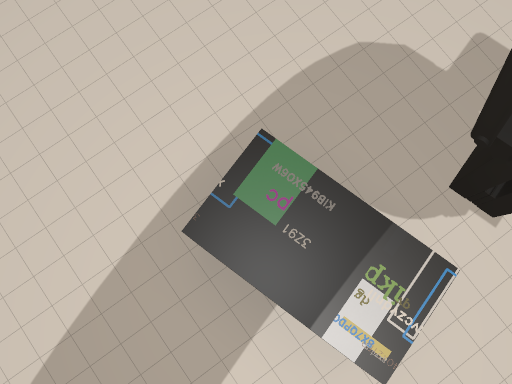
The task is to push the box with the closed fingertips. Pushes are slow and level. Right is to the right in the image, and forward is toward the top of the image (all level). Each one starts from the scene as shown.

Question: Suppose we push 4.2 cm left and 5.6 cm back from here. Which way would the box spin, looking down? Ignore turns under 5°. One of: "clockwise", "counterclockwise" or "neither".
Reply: clockwise

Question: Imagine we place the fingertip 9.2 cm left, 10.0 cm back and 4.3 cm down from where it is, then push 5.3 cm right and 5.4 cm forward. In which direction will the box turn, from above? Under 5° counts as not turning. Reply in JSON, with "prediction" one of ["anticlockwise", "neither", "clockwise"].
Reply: {"prediction": "anticlockwise"}

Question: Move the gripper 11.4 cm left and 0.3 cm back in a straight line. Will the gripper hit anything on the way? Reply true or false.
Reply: true
